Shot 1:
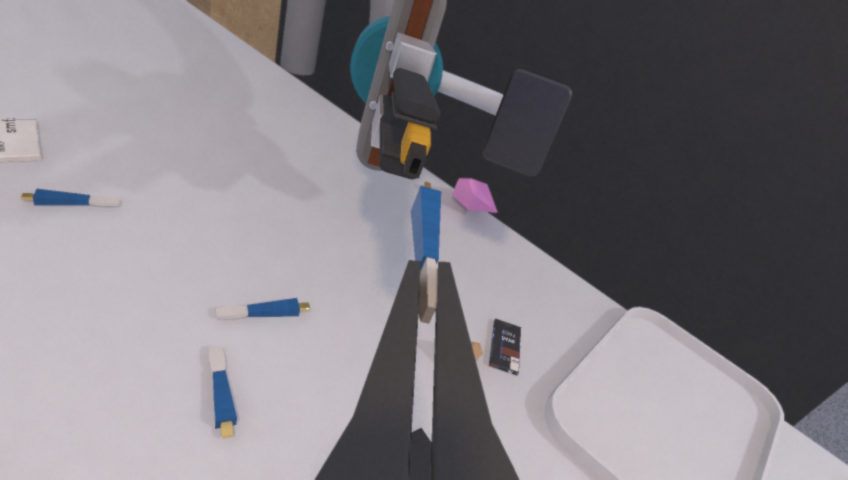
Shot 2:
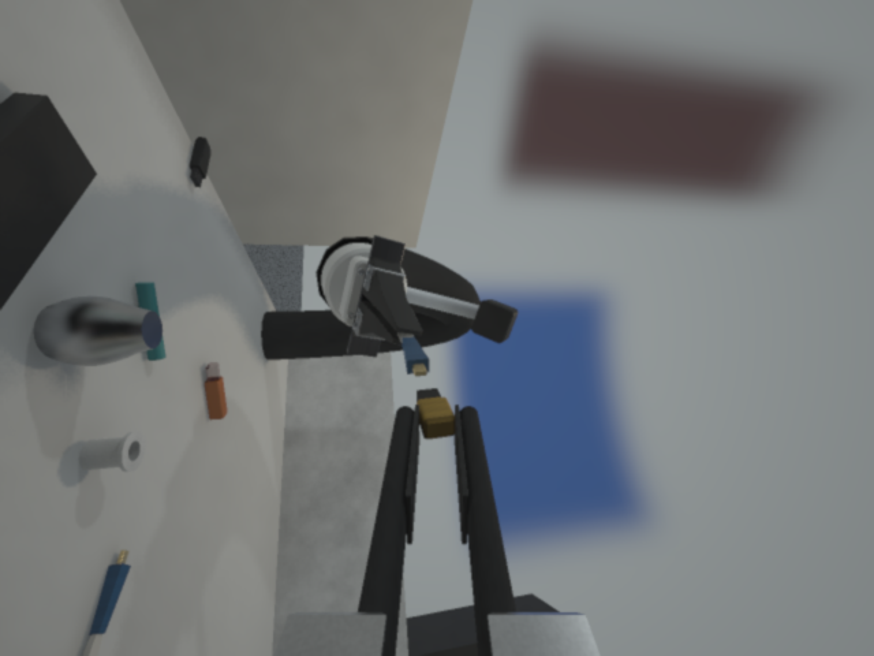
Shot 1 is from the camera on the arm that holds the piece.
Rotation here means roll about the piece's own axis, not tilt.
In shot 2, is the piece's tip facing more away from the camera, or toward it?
Toward

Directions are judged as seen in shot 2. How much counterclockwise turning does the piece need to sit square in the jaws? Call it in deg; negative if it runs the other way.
-17

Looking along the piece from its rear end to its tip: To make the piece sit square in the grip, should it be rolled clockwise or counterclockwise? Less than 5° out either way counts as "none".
Counterclockwise
